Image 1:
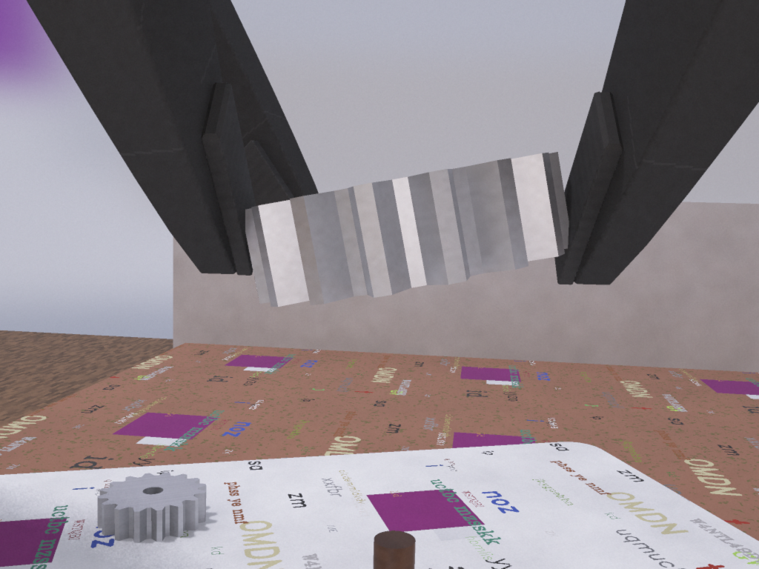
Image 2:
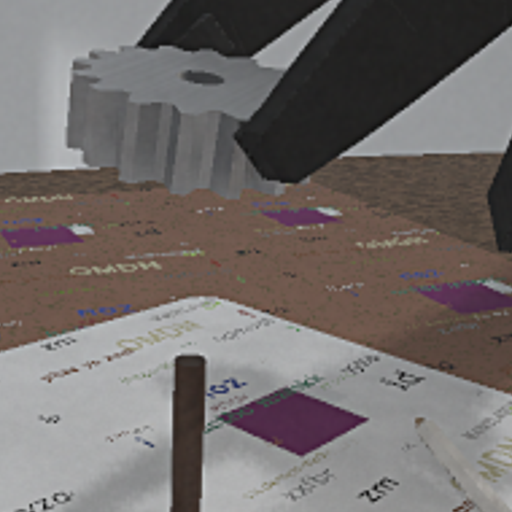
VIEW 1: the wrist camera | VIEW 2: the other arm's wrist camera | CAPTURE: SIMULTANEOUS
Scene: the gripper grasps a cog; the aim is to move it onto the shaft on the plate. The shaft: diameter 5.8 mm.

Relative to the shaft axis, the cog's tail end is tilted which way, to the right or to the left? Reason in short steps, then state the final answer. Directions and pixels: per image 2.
Leading end at (190, 147)
10 mm back along its center line: (198, 90)
If it were straight, that would be at (192, 88)
The difference has a component of 6.6 px to the right
At about 6.12 px/mm, that's 6.6 / 6.12 = 1.1 mm
Its tail end leans asin(1.1 / 10) = 6° that way, so its leading end points to the left
Answer: Right
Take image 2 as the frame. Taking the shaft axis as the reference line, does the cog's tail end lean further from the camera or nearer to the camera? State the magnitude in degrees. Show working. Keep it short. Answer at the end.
If it were straight, the cog would be seen about 81° from end-on
It's seen about 71° from end-on
Its tail end leans 81 - 71 = 10° nearer to the camera, so its leading end points further from the camera
Answer: 10° nearer
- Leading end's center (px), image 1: (414, 272)
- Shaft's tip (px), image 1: (394, 539)
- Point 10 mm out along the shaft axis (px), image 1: (396, 469)
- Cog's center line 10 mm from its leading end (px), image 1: (400, 198)
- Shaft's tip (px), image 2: (190, 360)
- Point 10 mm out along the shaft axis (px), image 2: (191, 306)
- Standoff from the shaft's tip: 37.5 mm
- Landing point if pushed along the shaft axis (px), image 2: (185, 357)
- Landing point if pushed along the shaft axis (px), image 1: (405, 539)
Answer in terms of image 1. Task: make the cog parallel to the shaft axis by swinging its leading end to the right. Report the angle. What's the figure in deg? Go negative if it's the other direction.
-12
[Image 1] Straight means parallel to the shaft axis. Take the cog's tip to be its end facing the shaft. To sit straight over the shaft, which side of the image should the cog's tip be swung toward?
Left
